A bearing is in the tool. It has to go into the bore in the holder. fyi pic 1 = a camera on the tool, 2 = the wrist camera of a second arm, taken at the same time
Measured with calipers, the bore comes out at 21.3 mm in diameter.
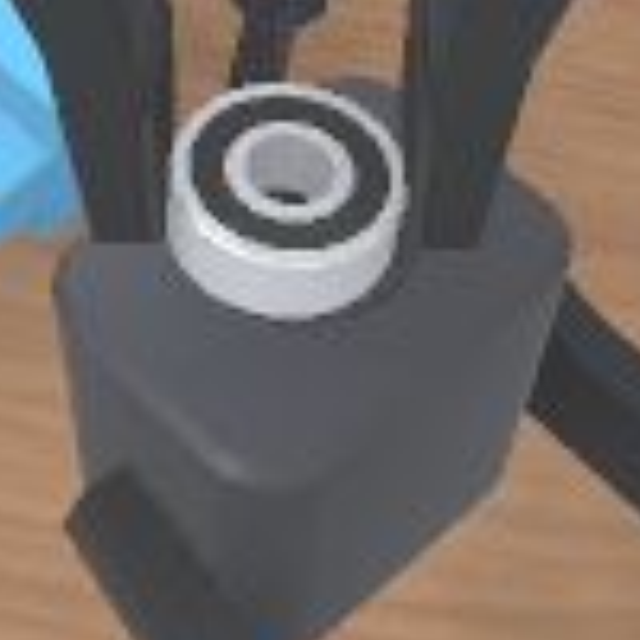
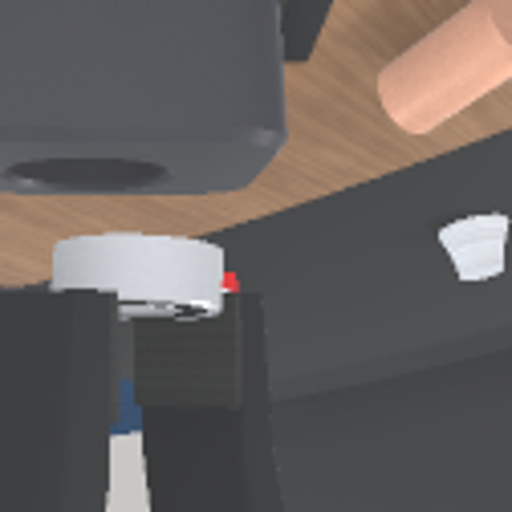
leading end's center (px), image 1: (280,221)
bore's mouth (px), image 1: (302,235)
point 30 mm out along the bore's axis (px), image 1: (317,11)
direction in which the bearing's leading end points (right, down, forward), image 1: [-0.10, 0.63, 0.77]
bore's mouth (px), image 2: (87,176)
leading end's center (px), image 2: (138,251)
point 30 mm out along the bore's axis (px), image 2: (85,407)
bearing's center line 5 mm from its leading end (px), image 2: (136,290)
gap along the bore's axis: 10 mm
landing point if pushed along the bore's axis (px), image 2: (138,171)
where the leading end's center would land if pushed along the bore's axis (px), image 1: (277,289)
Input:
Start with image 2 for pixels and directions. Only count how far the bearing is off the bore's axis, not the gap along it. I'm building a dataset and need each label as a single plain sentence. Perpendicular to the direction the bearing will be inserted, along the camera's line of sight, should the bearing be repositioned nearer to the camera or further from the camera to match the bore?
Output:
It should be repositioned further from the camera.
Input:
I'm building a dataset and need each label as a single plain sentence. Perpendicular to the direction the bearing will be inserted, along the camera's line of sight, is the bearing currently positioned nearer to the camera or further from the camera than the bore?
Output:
It is positioned nearer to the camera.
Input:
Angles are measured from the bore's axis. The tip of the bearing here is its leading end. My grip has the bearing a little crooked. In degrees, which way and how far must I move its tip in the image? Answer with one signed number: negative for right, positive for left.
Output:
3°
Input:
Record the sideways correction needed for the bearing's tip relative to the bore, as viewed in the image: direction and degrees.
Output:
Left, 3°
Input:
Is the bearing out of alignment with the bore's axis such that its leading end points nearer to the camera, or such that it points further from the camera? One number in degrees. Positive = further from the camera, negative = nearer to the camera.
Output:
4
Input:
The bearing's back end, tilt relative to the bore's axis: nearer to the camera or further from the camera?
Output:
nearer
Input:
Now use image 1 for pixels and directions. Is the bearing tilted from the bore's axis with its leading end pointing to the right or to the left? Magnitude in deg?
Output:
left, 5 deg
